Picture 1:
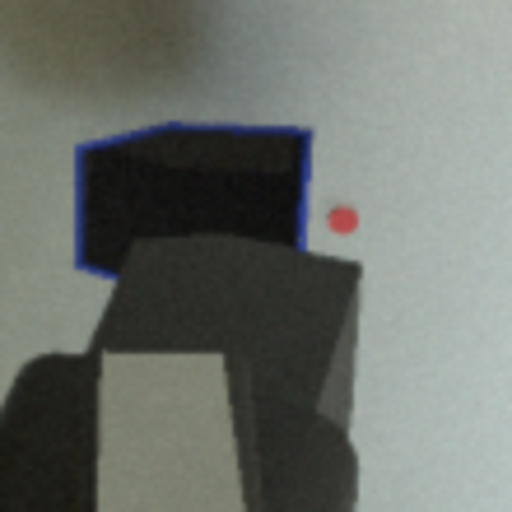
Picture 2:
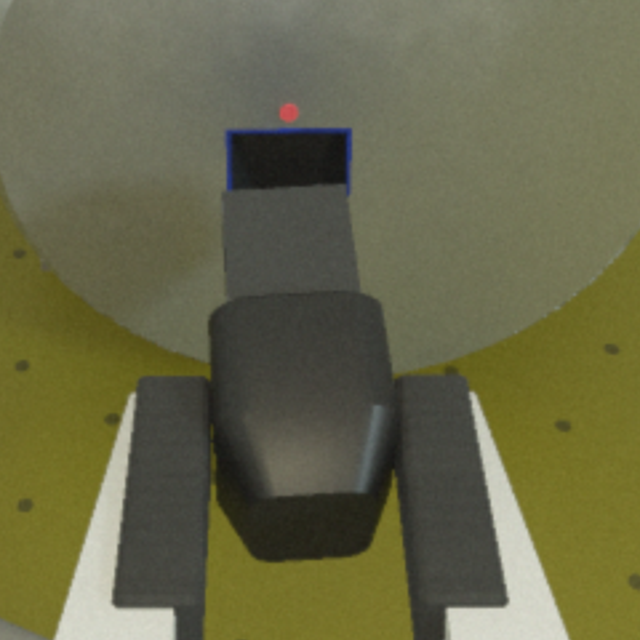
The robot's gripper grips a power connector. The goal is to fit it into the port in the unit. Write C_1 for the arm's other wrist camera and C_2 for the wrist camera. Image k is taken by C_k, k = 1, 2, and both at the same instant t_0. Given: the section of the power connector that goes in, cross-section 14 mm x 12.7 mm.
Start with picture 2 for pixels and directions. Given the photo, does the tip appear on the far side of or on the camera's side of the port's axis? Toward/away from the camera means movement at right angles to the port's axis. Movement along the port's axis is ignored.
Camera's side
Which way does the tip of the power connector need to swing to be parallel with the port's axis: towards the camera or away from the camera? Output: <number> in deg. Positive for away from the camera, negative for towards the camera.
15
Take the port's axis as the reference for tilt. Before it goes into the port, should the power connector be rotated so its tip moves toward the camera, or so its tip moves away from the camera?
It should be rotated so its tip moves away from the camera.
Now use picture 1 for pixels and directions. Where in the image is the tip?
(245,316)
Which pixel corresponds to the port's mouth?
(190,212)
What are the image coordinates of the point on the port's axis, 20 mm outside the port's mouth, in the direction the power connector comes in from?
(185,422)
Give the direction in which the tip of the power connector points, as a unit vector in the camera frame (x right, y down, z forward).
[0.31, -0.45, 0.84]
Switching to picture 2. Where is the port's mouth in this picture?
(288,183)
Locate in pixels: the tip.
(282,226)
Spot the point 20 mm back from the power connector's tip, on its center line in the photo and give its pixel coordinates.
(299,403)
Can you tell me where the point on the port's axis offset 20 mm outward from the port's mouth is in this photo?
(294,309)
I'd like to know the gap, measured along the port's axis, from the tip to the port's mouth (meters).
0.0115
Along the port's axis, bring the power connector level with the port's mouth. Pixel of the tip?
(280,159)
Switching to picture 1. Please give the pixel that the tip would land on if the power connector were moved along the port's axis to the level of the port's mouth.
(244,202)
